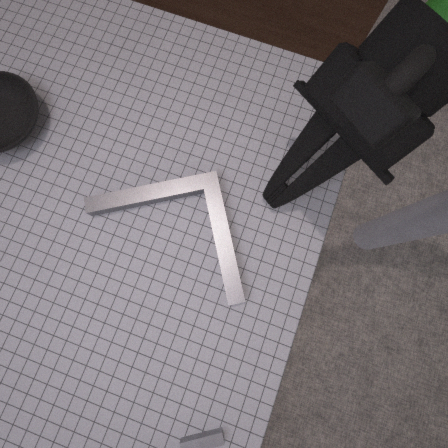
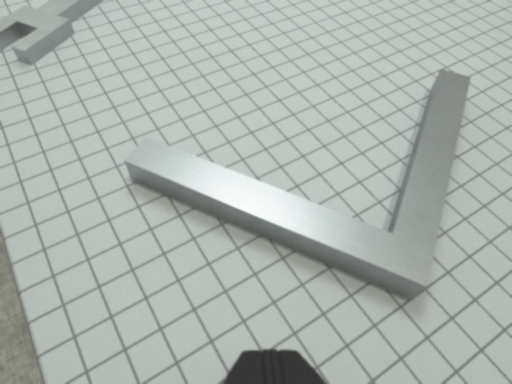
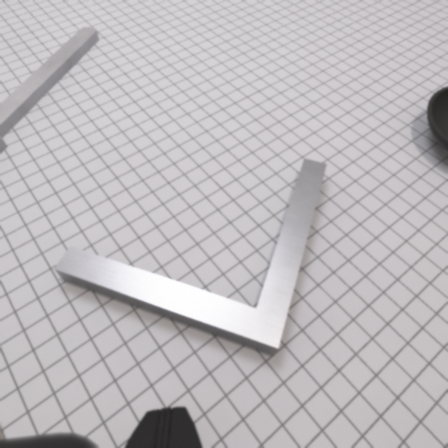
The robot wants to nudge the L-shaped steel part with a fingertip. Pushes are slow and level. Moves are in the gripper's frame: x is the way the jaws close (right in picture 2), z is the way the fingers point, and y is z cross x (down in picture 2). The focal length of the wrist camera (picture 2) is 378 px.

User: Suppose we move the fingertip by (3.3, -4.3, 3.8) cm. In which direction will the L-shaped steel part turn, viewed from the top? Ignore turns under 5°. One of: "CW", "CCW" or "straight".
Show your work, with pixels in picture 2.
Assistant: The push goes from (269, 355) to (338, 215).
In picture 2, it goes mostly up.
The center of mass is at (351, 181).
The push's line passes through the center of mass.
Pushing up, through the center of mass, slides it with almost no turn.
Answer: straight
